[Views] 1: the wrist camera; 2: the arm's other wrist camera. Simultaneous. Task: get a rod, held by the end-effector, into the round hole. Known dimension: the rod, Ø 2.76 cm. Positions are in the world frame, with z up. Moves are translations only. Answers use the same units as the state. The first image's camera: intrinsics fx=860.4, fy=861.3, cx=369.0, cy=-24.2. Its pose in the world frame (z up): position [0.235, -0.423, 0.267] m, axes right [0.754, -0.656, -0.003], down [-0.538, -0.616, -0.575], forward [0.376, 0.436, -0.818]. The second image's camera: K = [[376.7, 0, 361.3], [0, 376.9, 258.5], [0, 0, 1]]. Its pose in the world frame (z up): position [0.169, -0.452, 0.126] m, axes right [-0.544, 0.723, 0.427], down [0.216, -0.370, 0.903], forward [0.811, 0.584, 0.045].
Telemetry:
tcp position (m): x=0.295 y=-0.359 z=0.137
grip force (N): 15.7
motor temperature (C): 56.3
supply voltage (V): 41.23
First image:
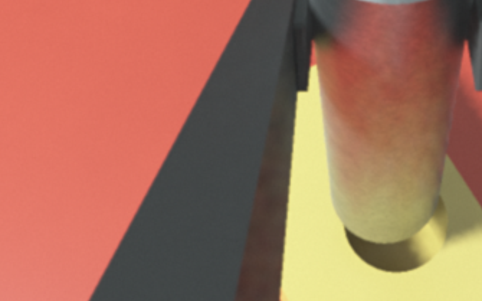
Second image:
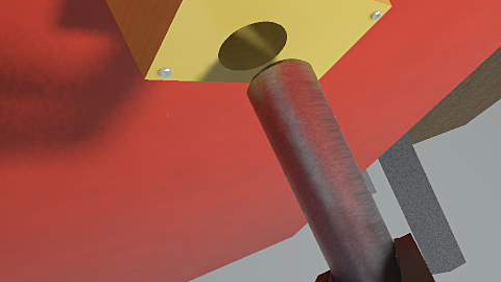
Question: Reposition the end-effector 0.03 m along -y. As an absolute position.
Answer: x=0.295 y=-0.389 z=0.137

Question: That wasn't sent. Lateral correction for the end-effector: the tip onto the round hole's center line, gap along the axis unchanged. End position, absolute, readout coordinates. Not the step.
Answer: x=0.296 y=-0.363 z=0.137
